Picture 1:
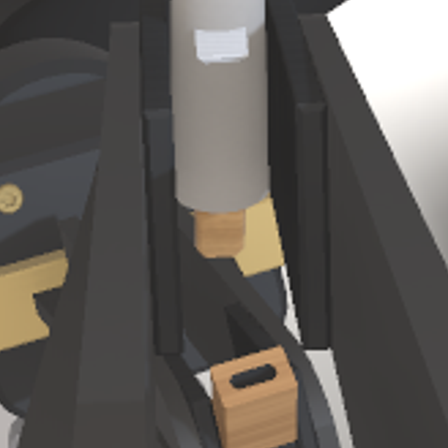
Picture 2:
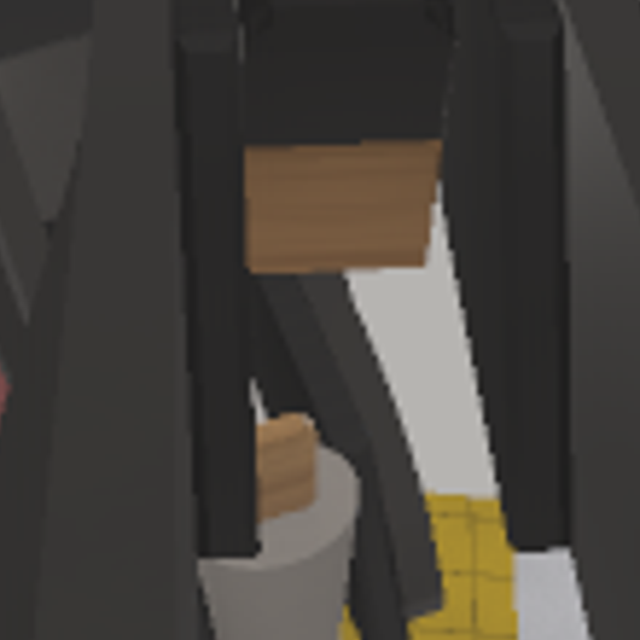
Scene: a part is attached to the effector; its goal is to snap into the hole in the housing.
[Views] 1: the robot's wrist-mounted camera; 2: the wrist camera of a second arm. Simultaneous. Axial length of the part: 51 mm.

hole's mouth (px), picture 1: [253, 376]
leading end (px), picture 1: [220, 252]
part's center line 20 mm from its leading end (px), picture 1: [219, 126]
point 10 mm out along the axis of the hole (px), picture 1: [252, 329]
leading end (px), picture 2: [269, 431]
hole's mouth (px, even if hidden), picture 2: [329, 218]
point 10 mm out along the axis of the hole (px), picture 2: [324, 300]
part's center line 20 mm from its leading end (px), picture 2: [274, 554]
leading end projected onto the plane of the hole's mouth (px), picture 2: [274, 255]
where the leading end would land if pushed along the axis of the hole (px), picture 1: [225, 369]
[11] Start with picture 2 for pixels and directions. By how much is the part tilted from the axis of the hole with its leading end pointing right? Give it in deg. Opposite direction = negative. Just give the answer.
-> -1
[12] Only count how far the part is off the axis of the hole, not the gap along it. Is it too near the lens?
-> Yes
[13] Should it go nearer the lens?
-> No
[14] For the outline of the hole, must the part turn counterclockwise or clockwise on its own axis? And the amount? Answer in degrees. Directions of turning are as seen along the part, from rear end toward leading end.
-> 15° counterclockwise
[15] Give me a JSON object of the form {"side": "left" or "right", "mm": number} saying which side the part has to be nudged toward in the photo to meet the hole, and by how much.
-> {"side": "right", "mm": 2.4}
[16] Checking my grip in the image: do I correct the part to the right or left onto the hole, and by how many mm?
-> Right, 2.4 mm
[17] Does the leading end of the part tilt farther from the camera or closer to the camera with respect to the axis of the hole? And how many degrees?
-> 0°
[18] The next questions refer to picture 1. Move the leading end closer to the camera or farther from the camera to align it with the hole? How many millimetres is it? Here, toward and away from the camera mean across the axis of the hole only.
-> 0.8 mm closer
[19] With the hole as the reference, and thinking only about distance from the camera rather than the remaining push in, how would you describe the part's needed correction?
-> Closer to the camera
